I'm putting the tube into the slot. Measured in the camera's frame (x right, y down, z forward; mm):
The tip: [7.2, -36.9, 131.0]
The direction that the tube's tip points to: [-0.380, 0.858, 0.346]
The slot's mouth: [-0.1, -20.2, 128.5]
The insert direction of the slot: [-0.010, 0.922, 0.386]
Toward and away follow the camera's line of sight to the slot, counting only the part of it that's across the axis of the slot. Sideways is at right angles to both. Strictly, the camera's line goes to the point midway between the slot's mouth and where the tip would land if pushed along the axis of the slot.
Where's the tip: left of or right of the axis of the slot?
right
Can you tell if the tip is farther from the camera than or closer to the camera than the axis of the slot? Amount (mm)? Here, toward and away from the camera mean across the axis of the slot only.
farther, 8.9 mm
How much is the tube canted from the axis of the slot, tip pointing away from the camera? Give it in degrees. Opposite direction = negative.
-1
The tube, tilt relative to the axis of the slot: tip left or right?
left
